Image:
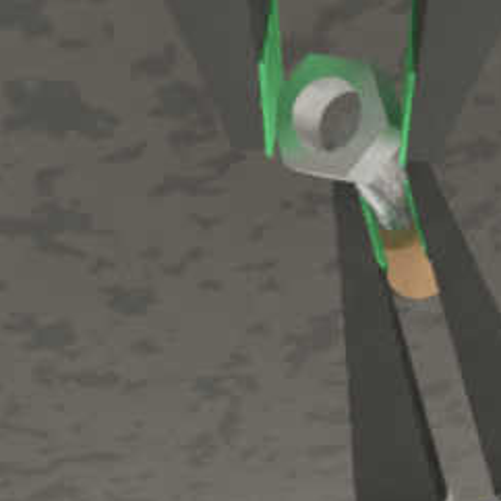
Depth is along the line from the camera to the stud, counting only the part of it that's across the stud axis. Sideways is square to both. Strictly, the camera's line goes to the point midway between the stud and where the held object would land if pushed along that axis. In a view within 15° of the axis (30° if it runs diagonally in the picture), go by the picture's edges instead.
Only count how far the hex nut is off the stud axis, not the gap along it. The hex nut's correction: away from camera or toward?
Away from the camera.
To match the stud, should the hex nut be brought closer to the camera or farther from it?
Farther
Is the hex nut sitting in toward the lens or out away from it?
in
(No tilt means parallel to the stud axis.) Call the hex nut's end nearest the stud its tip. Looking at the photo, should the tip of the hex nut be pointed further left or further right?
It should be pointed further left.
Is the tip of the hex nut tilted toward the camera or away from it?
away
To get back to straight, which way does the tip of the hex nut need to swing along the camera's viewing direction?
Toward the camera
